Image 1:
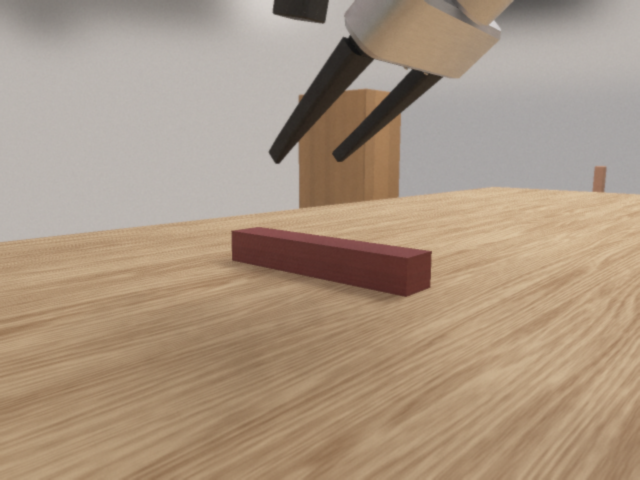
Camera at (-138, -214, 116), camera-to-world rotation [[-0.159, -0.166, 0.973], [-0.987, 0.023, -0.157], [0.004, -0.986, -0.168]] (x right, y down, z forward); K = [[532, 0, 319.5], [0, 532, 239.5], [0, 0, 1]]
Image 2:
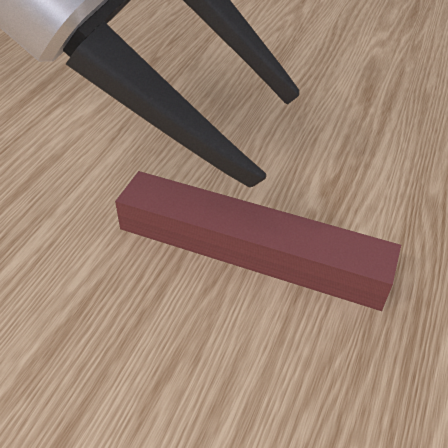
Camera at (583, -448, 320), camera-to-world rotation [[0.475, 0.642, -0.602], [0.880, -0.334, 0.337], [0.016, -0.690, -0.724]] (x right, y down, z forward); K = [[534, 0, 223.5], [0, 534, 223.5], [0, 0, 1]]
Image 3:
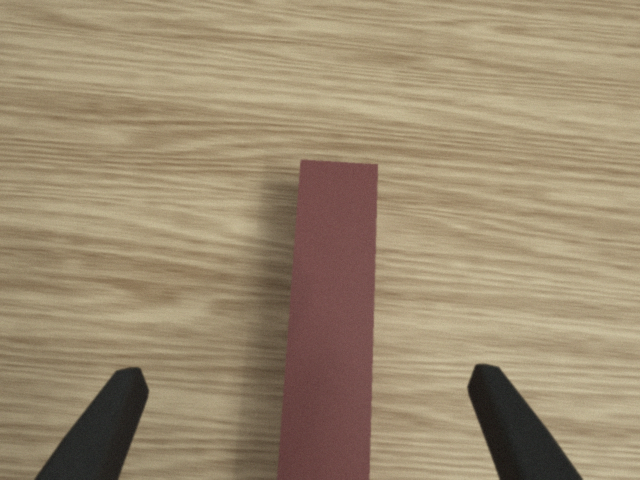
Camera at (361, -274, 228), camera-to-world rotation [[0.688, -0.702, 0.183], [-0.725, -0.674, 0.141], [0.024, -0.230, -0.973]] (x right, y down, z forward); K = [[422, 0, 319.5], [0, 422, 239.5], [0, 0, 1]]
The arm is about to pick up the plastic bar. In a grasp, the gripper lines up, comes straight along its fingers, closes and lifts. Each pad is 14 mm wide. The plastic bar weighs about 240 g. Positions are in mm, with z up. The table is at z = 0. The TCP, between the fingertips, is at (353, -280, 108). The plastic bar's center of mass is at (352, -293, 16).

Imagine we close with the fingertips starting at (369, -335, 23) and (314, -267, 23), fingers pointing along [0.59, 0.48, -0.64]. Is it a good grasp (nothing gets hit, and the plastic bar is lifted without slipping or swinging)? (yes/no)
yes
